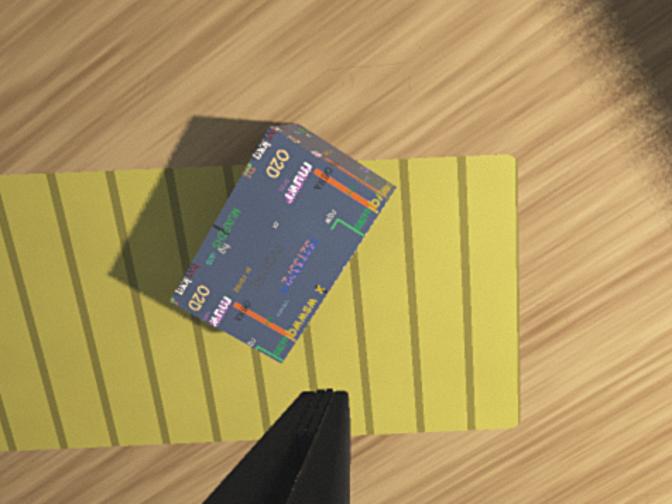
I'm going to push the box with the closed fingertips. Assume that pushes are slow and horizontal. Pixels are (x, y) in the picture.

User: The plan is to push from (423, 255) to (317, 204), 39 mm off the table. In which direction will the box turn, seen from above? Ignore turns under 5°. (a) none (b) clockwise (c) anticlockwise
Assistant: c
